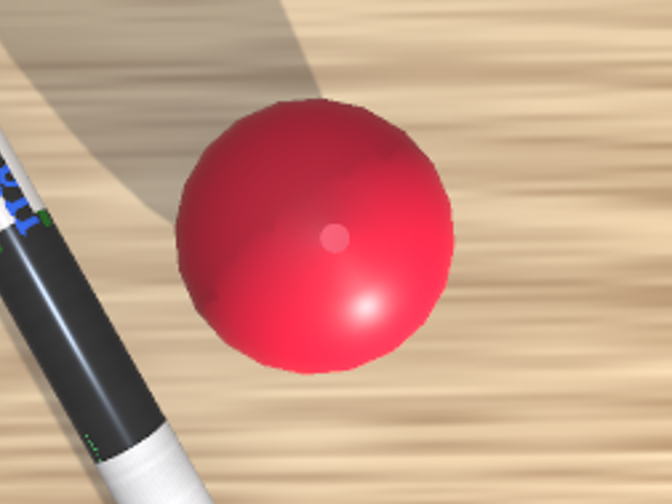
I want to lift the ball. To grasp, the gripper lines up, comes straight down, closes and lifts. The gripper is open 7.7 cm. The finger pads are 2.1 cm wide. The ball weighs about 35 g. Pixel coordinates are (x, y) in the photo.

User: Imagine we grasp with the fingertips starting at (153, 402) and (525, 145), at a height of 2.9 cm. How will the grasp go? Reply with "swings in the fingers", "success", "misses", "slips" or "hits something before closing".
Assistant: success
